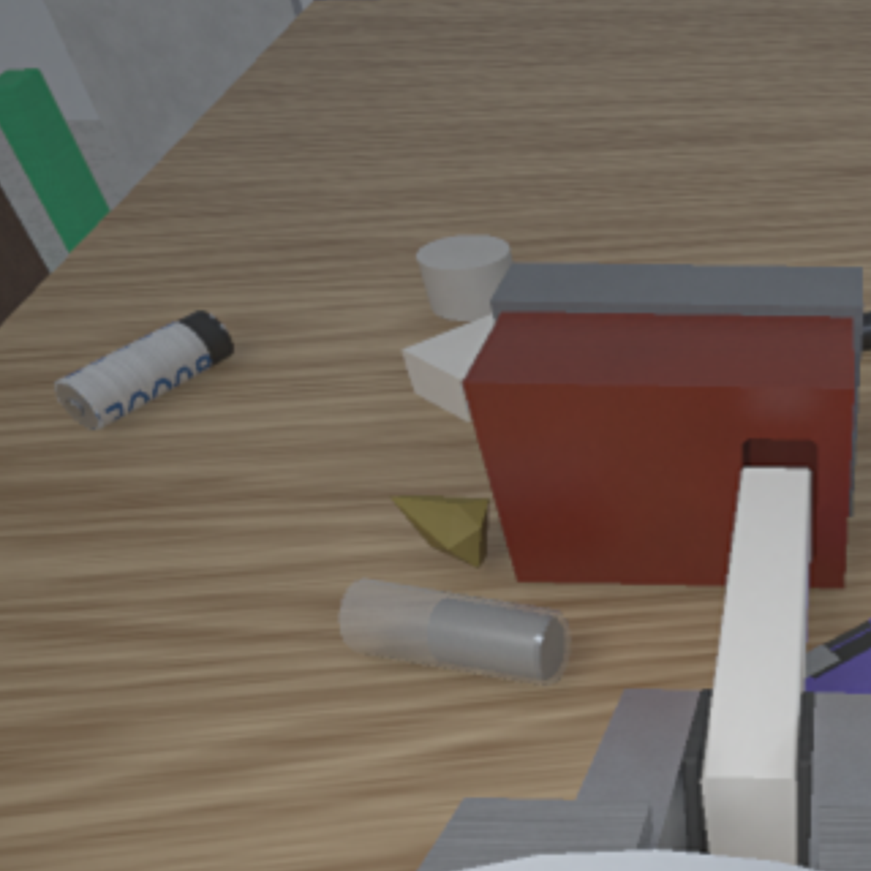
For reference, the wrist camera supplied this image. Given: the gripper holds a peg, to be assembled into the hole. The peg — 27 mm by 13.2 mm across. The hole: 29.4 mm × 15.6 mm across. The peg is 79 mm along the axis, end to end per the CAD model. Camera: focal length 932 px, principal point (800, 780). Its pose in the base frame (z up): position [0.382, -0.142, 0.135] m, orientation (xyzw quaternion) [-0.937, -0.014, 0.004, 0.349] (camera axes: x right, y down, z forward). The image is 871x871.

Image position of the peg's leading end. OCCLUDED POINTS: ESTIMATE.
(777, 528)

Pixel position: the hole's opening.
(780, 503)

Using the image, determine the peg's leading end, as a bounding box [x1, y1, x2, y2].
[741, 468, 810, 583]

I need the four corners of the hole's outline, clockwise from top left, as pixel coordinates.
(740, 438), (818, 439), (816, 561), (746, 560)

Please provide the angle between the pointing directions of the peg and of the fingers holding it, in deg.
18°

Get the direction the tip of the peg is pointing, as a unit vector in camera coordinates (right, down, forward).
[0.03, -0.75, 0.66]

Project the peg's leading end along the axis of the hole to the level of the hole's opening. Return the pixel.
(779, 499)

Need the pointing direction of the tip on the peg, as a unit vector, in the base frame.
[0.00, 1.00, 0.00]

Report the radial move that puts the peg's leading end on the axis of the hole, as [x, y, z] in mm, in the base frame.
[0.2, 0.0, -0.8]

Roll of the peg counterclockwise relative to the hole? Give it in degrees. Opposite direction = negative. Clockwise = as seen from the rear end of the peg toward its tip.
0

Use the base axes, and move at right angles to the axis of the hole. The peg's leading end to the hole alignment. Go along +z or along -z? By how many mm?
-z, 1 mm

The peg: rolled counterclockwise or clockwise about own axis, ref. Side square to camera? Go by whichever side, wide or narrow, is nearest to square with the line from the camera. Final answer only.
Counterclockwise

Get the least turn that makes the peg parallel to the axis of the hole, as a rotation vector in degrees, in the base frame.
[0, 0, 0]
